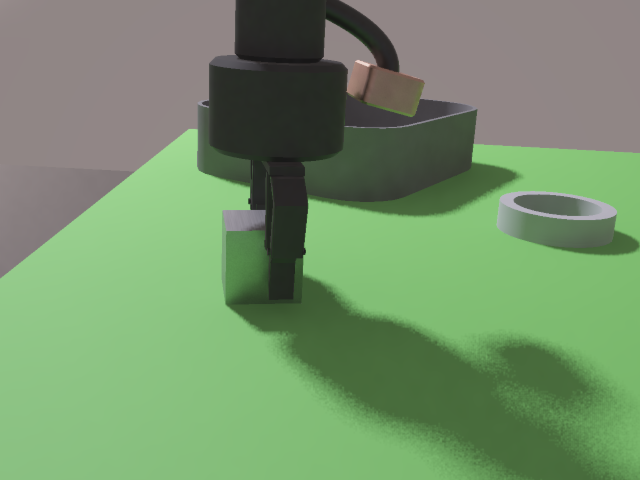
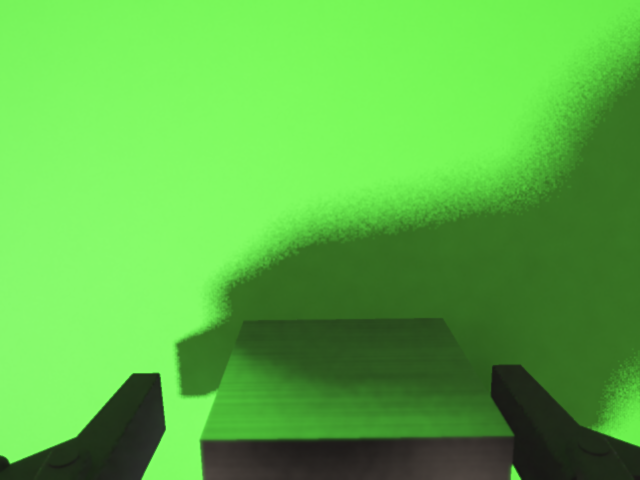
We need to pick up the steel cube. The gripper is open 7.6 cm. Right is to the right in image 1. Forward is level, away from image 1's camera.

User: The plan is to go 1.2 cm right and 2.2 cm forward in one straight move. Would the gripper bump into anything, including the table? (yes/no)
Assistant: yes
